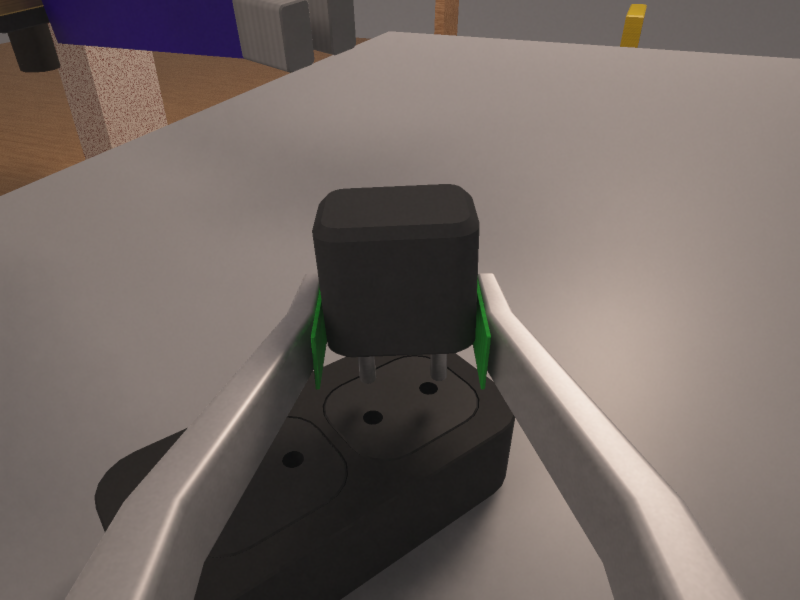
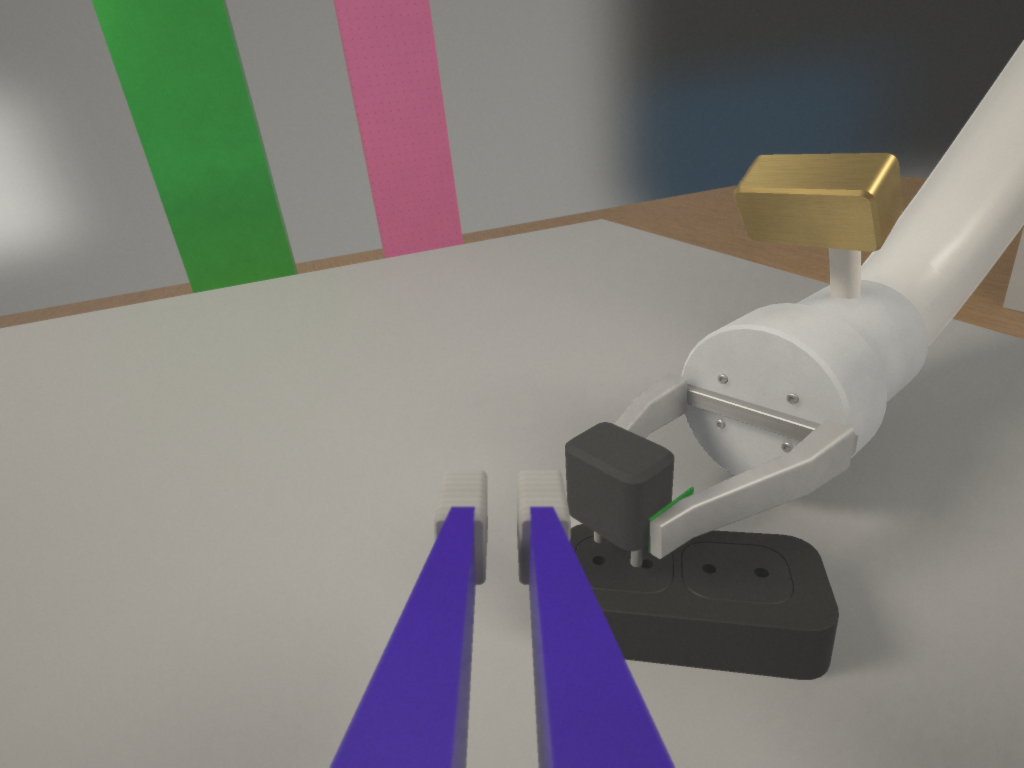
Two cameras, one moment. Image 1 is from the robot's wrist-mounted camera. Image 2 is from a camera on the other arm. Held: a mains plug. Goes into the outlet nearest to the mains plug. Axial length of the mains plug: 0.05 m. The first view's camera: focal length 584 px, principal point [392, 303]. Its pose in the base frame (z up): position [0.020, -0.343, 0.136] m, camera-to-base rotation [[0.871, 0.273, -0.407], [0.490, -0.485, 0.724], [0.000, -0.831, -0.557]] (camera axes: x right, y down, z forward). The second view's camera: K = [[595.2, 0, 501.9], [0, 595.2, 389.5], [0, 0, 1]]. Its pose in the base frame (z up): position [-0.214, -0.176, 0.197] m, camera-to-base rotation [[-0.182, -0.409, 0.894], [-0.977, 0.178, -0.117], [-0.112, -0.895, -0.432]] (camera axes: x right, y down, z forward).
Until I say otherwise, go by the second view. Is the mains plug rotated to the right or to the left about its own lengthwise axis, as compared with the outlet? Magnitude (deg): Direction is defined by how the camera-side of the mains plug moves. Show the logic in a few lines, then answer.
Across its lower end, its midline runs from [595, 537] to [640, 566]
Matched to the outlet, that would run from [588, 548] to [647, 554]
So it's rolled about 37° to the left
Answer: left, 37 degrees
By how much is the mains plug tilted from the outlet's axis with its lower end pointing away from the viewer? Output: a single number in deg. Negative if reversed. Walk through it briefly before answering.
If it were straight, the mains plug would be seen about 49° from end-on
It's seen about 47° from end-on
Its top leans 49 - 47 = 2° toward the viewer, so its lower end points away from the viewer
Answer: +2
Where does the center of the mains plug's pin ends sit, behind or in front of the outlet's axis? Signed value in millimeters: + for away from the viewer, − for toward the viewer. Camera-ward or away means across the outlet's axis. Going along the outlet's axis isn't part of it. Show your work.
The second view: lower end at [617, 551], outlet at [622, 562]
The first view: lower end at [403, 378], outlet at [401, 402]
Let g be the gap along the axis, d the offset away from the second view's camera, and s the offset to the right in the second view
s ≈ -1.9 mm
In the second view it looks 3.9 mm out along the axis: 0.74 g + 0.67 d = 3.9
In the first view it looks 6.4 mm out along the axis: 0.73 g - 0.51 d - 0.47 s = 6.4
Solving: g = 6.6 mm, d = -1.4 mm
Answer: -1.4
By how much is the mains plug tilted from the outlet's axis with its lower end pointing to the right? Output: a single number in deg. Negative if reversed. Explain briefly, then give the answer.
Lower end at [617, 551]
50 mm back along its center line: [618, 447]
If it were straight, that would be at [613, 444]
The difference has a component of 4.6 px to the right
At about 2.81 px/mm, that's 4.6 / 2.81 = 1.6 mm
Its top leans asin(1.6 / 50) = 2° that way, so its lower end points to the left
Answer: -2
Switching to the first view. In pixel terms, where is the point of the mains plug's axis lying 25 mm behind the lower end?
[399, 300]
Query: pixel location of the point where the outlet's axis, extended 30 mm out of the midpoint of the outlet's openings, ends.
[402, 311]
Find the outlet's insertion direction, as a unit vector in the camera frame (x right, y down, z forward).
[0.00, 0.83, 0.56]
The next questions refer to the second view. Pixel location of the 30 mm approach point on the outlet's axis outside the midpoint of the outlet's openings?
[620, 502]
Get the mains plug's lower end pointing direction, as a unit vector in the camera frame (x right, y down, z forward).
[0.09, 0.88, 0.47]
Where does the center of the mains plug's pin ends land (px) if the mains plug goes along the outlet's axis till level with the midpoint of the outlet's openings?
[617, 564]
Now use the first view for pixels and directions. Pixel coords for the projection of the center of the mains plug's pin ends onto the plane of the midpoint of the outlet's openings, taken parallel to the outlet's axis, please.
[403, 396]
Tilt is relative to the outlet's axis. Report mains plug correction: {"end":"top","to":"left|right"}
{"end":"top","to":"right"}
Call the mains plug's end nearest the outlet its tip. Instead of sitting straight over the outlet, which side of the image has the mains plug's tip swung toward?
Right
